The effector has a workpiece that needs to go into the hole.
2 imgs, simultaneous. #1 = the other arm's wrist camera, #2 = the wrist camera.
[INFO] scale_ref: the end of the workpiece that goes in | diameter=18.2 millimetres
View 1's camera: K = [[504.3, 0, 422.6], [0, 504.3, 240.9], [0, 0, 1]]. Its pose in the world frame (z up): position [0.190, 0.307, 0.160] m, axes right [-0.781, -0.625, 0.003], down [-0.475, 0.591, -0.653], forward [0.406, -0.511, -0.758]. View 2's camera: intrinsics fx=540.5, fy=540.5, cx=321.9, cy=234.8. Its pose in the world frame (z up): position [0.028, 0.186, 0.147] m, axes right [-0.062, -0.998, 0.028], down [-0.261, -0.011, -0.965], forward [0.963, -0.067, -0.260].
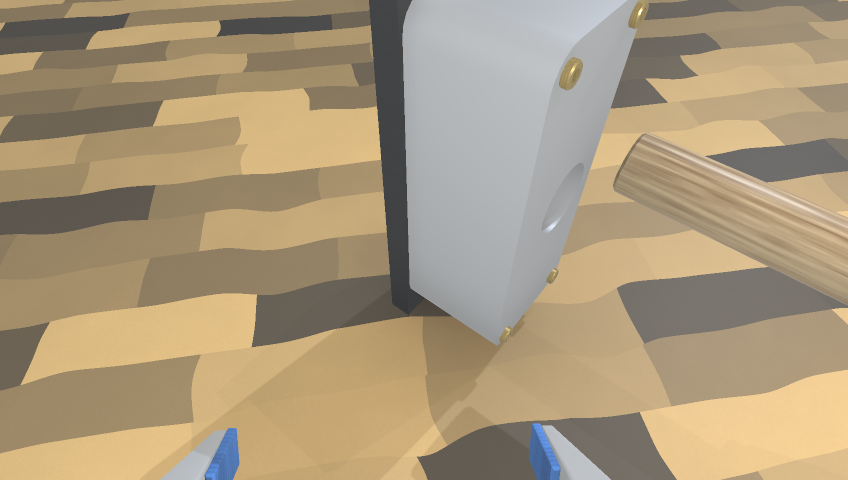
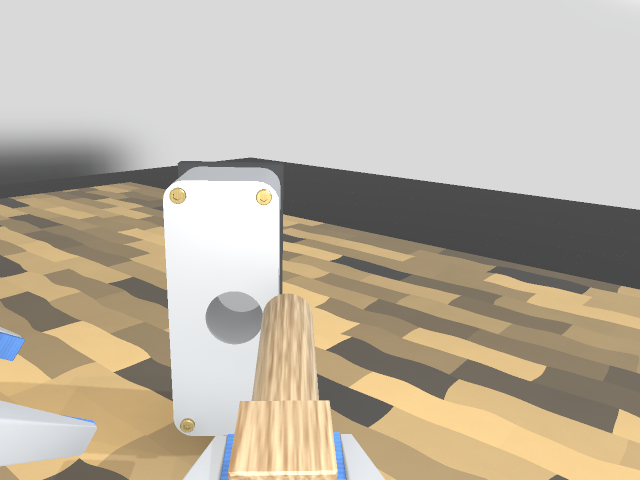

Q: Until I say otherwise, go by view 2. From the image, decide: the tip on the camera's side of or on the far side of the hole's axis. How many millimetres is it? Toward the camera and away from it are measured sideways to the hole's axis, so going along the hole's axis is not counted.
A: camera's side, 7.1 mm
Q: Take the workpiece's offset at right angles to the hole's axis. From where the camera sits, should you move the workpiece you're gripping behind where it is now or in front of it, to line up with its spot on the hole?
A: Behind
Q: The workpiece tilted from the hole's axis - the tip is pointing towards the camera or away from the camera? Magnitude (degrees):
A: towards, 1°
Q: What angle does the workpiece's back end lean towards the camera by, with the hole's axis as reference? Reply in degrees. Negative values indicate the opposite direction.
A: -1
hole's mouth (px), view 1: [562, 199]
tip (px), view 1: [628, 161]
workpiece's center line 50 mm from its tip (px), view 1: [821, 249]
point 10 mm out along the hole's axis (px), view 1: [596, 215]
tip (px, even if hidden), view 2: [287, 315]
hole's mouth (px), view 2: [234, 318]
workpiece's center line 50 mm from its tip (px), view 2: [285, 390]
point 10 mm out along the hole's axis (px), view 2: [231, 329]
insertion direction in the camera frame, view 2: [-0.06, -0.26, 0.96]
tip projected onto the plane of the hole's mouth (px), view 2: [287, 306]
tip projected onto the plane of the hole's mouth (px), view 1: [600, 148]
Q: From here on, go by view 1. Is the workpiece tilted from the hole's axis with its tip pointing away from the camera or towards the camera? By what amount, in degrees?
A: 0°
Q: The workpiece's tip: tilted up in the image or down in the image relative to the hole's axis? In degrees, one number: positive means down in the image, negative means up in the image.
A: -1
